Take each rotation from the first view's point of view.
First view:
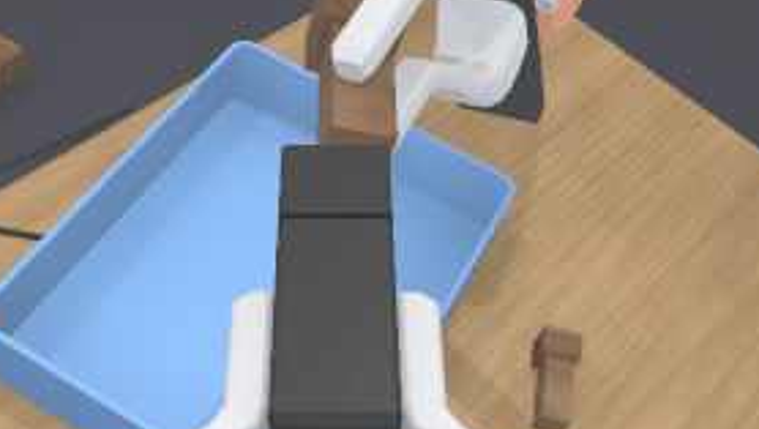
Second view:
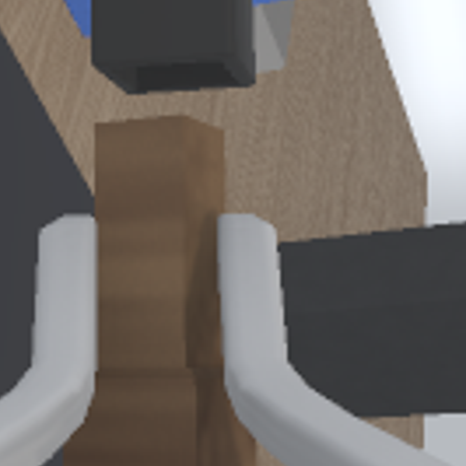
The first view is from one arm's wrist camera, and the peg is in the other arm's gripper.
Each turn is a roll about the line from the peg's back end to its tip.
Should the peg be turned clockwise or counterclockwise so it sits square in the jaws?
Counterclockwise
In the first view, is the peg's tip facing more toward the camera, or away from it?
Toward
